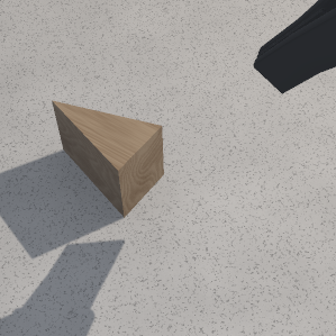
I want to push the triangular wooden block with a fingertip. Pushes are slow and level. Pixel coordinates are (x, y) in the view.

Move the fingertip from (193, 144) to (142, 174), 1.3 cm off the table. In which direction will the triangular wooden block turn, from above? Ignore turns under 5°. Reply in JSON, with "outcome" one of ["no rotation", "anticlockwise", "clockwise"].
{"outcome": "clockwise"}
